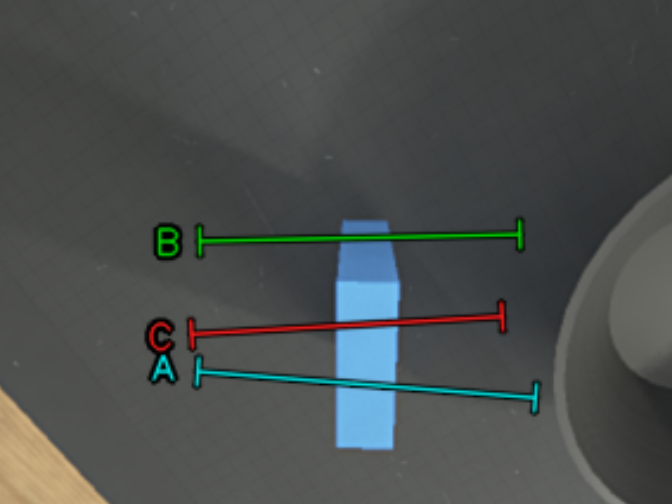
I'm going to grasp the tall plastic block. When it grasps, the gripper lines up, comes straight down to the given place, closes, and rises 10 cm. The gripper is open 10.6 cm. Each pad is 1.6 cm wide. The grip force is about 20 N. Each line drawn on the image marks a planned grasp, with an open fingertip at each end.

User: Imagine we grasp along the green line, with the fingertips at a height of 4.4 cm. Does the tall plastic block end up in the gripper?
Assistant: Yes
